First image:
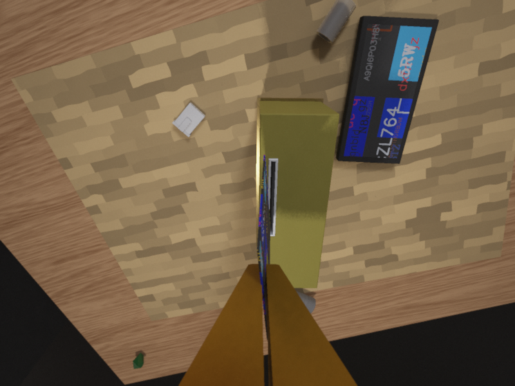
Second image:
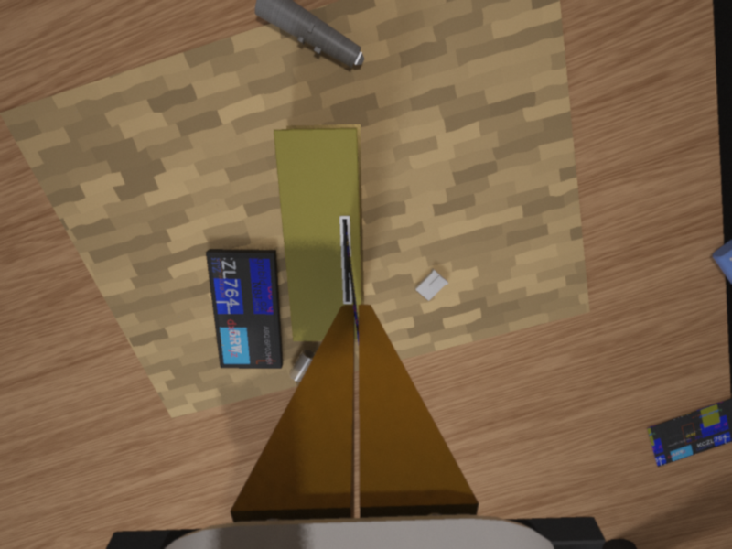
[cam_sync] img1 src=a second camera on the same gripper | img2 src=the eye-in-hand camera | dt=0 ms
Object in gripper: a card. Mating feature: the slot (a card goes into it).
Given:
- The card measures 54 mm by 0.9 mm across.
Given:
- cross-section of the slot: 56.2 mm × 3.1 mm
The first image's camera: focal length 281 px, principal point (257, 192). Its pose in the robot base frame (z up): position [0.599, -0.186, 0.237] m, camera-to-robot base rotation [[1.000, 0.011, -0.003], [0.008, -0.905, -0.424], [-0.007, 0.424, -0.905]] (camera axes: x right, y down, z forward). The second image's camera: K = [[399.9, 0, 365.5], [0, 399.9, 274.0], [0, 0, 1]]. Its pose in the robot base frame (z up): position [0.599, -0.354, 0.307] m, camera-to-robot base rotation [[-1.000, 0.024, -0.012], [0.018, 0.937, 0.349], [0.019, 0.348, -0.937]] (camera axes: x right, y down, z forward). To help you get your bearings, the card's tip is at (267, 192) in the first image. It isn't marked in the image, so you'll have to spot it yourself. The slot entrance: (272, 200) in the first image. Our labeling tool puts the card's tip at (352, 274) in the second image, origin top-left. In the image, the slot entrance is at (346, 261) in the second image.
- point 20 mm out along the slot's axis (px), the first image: (273, 214)
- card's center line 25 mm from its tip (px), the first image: (266, 213)
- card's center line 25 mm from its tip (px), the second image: (353, 284)
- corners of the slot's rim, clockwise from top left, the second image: (342, 218), (347, 218), (350, 301), (345, 301)
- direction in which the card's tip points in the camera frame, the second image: [-0.06, -0.25, 0.97]
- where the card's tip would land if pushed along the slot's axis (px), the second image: (352, 272)
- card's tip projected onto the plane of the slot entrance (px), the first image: (267, 190)
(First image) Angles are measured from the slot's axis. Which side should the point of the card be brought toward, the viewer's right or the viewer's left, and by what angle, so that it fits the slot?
The viewer's left, 2.8°
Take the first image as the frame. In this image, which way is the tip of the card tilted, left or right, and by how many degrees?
Right, 2.8 degrees
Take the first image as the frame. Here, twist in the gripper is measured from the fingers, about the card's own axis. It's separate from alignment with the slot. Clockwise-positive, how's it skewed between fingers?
-5.2°
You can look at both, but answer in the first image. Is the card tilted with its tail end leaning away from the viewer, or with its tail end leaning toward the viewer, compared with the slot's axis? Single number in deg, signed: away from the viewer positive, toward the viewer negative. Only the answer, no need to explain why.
5.5
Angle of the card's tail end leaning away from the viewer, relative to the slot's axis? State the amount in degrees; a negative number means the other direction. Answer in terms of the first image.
5.5
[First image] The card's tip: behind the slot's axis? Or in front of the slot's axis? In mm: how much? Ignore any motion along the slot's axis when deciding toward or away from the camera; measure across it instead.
7.8 mm in front
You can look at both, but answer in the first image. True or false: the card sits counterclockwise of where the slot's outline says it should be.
True.
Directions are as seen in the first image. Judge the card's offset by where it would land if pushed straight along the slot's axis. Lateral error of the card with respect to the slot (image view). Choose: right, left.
Left
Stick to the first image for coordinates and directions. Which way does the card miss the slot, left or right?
left
